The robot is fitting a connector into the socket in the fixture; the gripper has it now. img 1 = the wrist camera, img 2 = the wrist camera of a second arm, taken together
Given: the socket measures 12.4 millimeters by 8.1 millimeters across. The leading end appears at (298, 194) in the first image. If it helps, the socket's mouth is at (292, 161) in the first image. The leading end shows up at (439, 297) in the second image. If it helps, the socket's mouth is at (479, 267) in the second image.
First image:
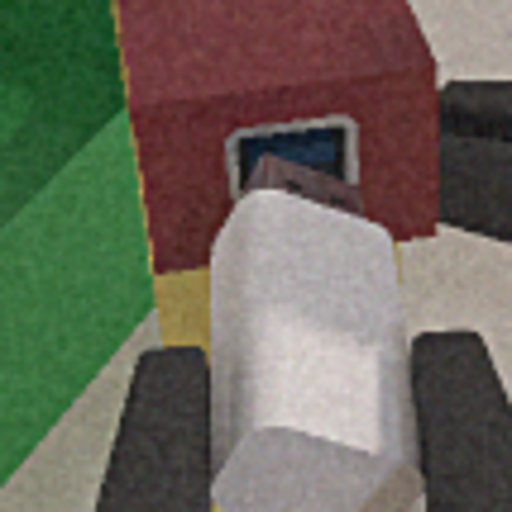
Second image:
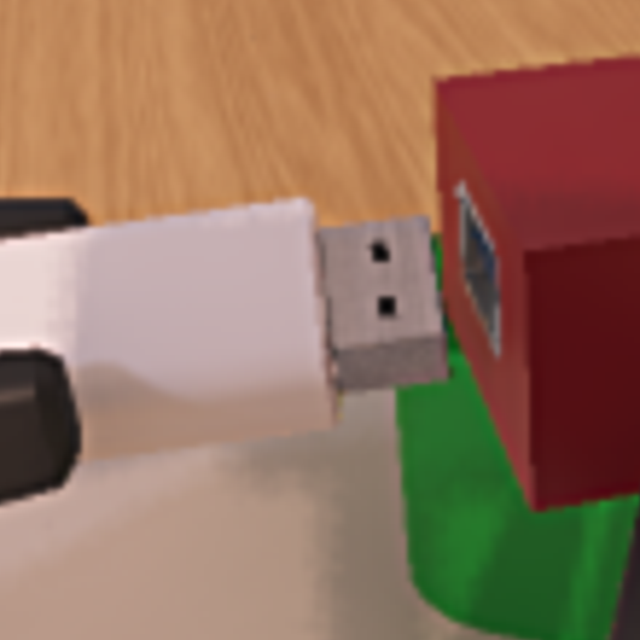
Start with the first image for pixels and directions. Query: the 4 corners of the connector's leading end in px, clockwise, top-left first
(263, 151), (362, 186), (331, 235), (234, 202)

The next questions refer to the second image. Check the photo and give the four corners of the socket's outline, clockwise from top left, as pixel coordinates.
(461, 191), (494, 258), (498, 346), (465, 274)

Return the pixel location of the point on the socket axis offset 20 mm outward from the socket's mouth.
(238, 302)

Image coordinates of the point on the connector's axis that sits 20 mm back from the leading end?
(201, 329)

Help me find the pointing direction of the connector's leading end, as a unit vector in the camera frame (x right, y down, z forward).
[0.99, -0.13, 0.10]

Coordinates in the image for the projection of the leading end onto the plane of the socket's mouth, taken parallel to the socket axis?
(480, 291)

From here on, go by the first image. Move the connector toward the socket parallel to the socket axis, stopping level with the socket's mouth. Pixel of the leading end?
(293, 177)

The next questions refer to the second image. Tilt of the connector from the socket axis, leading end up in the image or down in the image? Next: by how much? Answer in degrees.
Down, 1°

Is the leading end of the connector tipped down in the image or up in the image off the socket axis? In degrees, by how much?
Down, 1°

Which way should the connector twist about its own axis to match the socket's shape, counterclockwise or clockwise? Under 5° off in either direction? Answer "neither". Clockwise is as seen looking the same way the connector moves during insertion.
Counterclockwise

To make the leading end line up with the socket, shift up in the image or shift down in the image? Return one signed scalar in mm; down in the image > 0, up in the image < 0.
-2.0

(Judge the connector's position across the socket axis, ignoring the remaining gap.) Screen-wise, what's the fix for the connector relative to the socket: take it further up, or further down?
Take it further up on the screen.

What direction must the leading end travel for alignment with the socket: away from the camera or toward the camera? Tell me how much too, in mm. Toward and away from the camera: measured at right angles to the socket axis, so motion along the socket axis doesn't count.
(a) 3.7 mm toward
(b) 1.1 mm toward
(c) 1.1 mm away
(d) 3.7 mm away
b

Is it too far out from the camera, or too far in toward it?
Too far out from the camera, 1.1 mm.

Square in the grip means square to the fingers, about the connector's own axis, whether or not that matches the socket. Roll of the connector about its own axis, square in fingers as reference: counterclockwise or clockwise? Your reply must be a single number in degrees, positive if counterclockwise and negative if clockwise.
-28

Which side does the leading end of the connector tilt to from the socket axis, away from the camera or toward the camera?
Toward

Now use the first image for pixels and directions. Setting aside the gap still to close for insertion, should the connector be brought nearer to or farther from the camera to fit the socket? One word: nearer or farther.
nearer

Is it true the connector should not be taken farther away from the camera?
Yes
